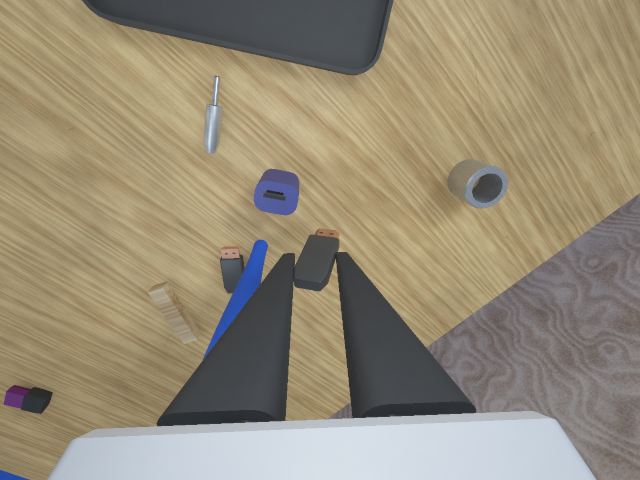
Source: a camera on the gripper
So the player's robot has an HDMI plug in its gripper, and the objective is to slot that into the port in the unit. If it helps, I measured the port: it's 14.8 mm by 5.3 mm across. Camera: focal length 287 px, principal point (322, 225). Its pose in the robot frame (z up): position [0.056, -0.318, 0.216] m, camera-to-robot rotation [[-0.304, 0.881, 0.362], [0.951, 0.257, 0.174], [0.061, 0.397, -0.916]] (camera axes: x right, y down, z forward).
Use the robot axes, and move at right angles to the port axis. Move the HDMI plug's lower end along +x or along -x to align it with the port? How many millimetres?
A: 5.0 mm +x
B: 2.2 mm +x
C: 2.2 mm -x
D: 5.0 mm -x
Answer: D
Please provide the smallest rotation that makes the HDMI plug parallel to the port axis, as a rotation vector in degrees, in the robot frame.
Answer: [-13, -18, 0]
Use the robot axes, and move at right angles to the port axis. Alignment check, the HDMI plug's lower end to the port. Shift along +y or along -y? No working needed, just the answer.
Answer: -y
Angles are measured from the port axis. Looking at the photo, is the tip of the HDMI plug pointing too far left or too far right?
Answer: It's pointing too far right.
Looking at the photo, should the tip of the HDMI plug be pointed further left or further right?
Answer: It should be pointed further left.
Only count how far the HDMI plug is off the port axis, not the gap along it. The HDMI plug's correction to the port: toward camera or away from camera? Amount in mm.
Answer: Toward camera, 13.8 mm.
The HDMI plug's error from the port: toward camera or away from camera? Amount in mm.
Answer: Away from camera, 13.8 mm.
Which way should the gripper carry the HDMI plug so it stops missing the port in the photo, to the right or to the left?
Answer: It should carry it to the left.
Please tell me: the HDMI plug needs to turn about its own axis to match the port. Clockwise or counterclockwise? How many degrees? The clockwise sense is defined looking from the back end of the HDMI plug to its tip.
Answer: 13° clockwise
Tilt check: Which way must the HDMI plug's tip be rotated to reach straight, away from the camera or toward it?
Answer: The tip must be rotated 14° away from the camera.
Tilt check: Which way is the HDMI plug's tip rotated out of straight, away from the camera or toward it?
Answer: The tip is rotated 14° toward the camera.
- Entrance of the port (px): (274, 195)
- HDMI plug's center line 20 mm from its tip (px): (319, 253)
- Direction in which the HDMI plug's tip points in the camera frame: [0.25, -0.58, 0.78]
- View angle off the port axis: 18°
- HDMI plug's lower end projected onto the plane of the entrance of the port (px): (325, 216)
